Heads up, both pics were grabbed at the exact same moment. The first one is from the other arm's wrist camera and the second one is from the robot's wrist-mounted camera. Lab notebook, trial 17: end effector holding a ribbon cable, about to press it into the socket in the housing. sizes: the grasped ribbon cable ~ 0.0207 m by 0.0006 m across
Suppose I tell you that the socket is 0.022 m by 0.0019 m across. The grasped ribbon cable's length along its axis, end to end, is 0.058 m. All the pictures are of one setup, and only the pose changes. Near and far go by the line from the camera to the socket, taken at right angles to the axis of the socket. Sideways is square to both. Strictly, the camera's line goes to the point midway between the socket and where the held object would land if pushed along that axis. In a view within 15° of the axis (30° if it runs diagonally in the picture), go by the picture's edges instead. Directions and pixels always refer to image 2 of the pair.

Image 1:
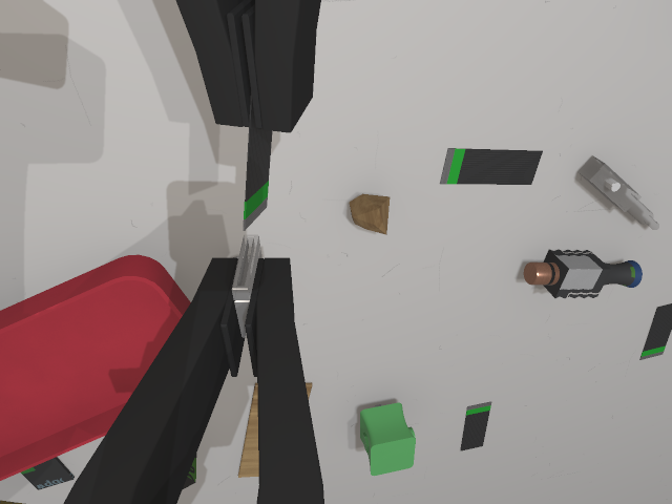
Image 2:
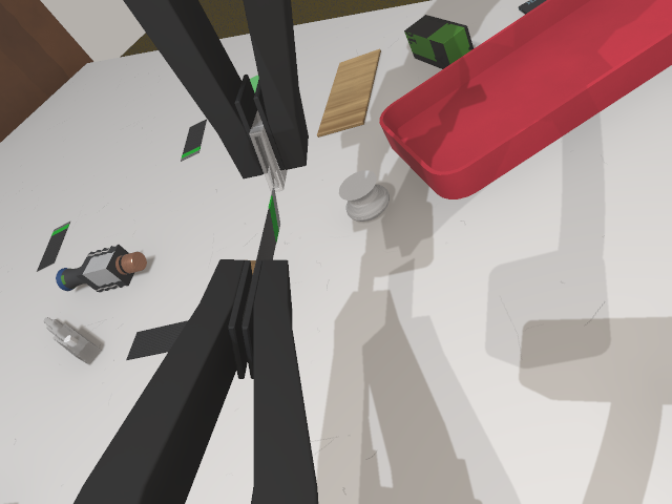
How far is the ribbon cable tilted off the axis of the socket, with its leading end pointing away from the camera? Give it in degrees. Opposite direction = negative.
-16
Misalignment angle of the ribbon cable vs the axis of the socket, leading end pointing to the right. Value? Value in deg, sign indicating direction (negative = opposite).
0
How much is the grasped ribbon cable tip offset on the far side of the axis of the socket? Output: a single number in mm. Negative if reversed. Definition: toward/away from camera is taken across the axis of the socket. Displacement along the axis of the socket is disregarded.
15
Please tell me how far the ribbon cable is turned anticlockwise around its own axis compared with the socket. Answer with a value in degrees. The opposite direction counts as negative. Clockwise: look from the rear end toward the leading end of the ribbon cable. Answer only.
-13

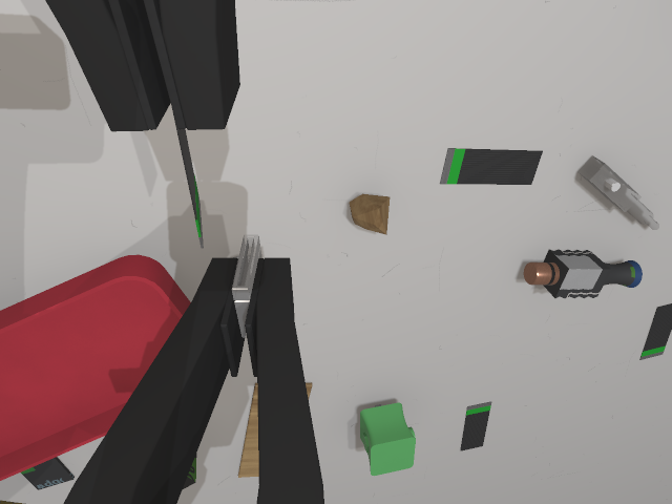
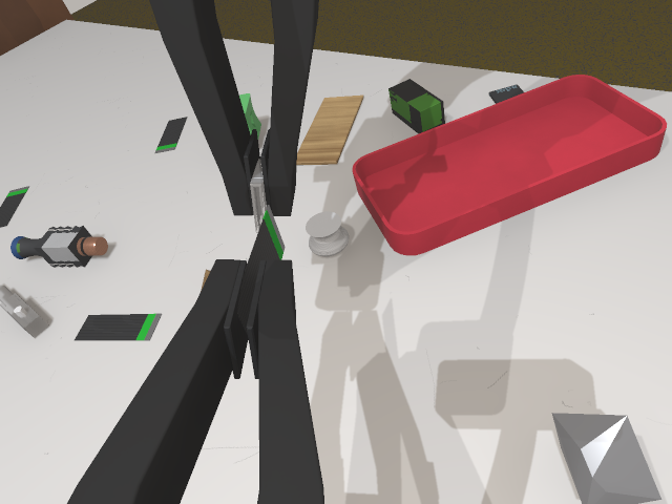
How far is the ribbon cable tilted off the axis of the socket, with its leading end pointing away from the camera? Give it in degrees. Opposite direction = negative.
0
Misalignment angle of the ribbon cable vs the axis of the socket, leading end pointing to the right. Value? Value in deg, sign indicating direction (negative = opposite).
2
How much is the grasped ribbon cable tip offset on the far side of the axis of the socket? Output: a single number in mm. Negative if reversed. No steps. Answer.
-6
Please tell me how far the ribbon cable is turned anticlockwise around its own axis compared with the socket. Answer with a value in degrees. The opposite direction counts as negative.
14

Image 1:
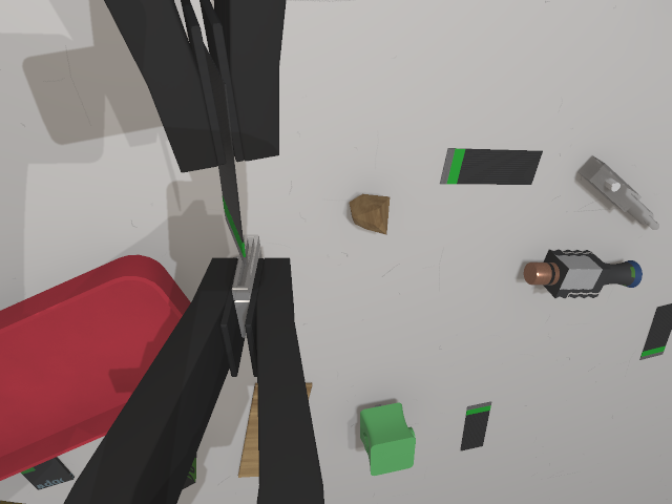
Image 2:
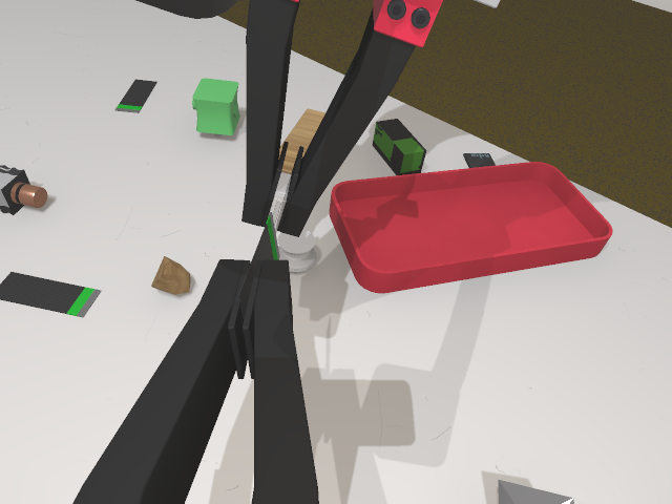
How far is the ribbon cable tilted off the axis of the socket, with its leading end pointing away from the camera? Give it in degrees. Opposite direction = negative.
5
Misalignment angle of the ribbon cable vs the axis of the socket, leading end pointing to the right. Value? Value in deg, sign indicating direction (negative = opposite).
4
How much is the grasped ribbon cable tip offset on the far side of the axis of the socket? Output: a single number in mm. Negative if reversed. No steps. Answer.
-1
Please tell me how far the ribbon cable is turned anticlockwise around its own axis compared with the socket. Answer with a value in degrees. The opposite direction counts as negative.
24

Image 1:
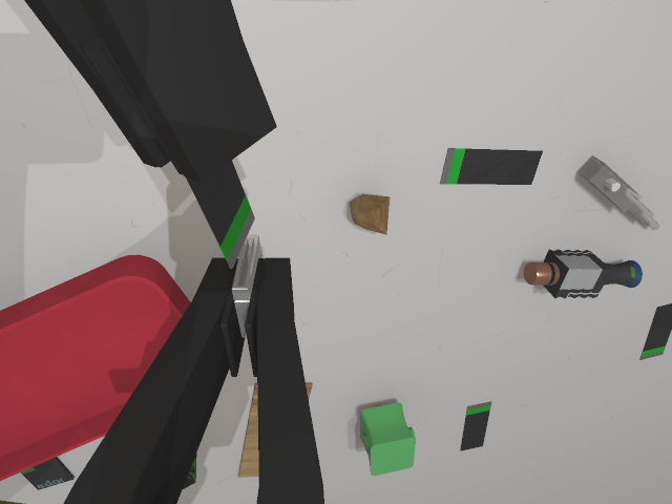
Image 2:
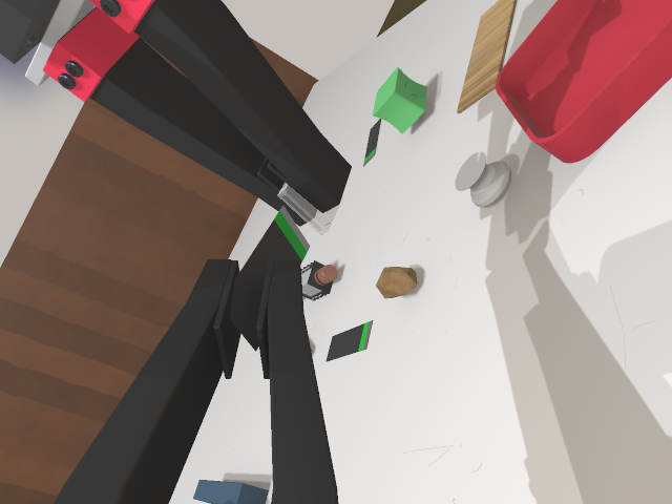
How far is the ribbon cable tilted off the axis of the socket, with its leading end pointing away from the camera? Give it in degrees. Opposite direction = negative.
10
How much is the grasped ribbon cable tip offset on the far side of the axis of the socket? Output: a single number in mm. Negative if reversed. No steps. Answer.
0
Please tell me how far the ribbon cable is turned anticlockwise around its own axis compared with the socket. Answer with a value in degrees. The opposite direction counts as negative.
-13
